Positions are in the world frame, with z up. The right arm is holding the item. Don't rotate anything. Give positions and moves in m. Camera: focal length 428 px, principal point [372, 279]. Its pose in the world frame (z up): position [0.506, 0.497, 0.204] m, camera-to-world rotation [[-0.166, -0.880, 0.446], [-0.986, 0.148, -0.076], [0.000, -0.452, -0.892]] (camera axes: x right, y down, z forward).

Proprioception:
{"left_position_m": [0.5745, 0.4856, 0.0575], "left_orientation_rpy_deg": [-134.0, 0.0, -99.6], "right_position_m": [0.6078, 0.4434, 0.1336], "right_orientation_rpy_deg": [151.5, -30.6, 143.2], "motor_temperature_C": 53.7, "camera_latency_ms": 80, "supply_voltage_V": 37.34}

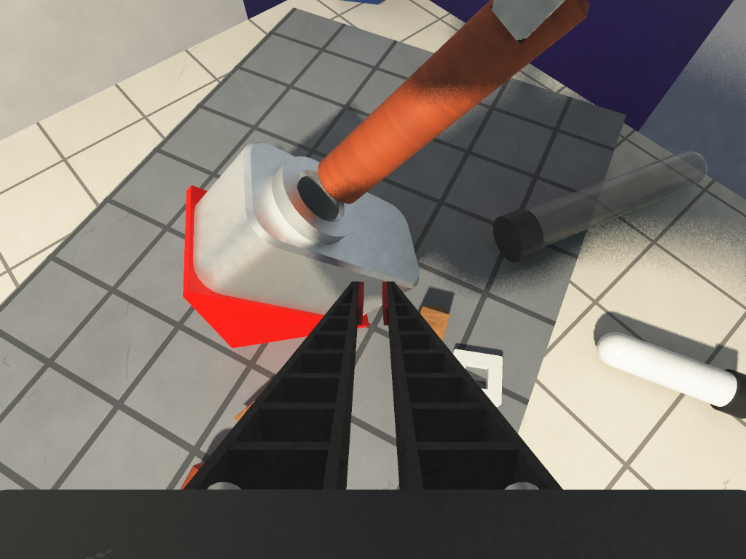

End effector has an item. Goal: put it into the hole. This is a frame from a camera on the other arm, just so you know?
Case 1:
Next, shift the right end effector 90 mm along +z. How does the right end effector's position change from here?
[0.0000, 0.0000, 0.0900]

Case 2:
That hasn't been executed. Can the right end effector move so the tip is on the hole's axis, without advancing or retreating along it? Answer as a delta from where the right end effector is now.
[-0.0030, 0.0019, 0.0019]

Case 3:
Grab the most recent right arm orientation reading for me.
[151.5, -30.6, 143.2]
